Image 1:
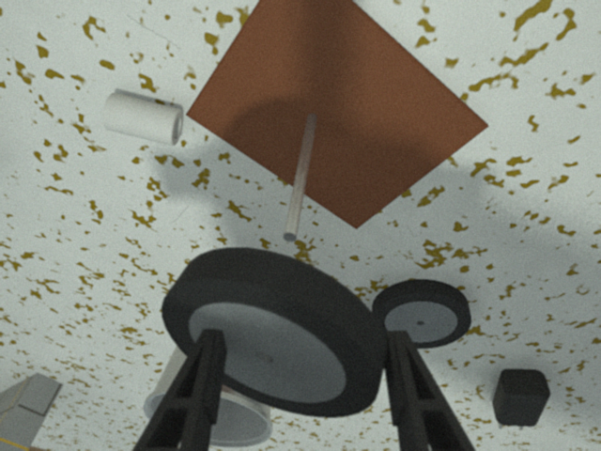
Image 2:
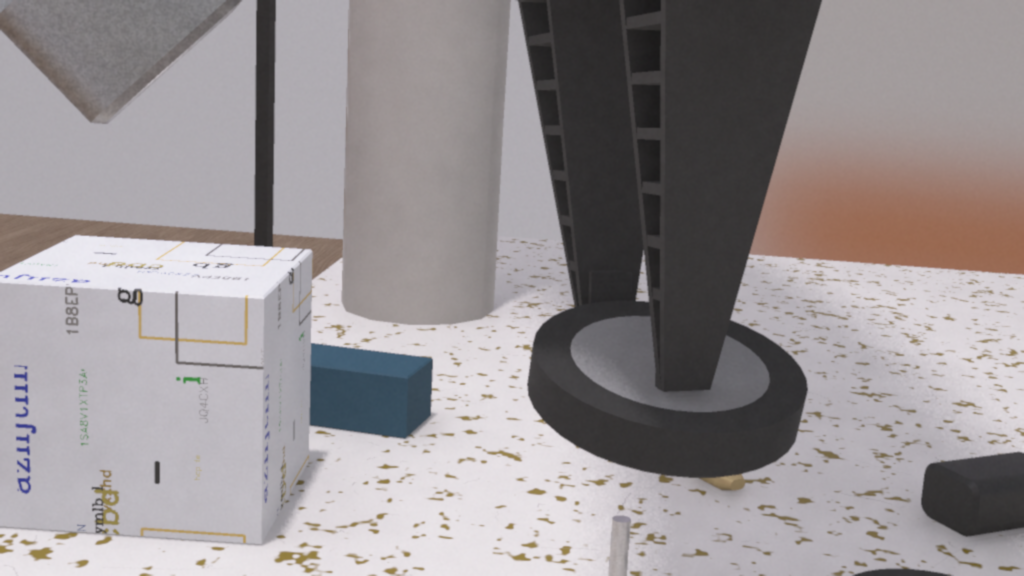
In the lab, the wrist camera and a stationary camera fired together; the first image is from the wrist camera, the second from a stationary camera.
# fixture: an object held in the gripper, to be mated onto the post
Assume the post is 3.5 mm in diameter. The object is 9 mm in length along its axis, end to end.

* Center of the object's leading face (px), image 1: (279, 322)
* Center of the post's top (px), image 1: (289, 237)
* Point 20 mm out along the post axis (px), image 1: (278, 300)
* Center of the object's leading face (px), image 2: (661, 405)
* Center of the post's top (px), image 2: (621, 518)
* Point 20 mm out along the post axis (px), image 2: (629, 415)
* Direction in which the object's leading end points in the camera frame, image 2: [-0.12, 0.90, 0.41]
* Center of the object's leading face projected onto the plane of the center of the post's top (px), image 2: (652, 516)
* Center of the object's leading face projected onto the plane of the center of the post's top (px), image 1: (291, 254)
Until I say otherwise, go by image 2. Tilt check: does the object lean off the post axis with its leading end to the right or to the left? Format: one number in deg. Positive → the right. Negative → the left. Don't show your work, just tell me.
-5
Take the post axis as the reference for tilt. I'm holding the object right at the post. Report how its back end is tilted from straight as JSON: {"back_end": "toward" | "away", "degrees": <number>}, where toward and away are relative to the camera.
{"back_end": "toward", "degrees": 11}
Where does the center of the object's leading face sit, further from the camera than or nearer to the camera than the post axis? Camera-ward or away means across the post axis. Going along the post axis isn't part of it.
Further
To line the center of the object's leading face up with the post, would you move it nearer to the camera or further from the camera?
Nearer
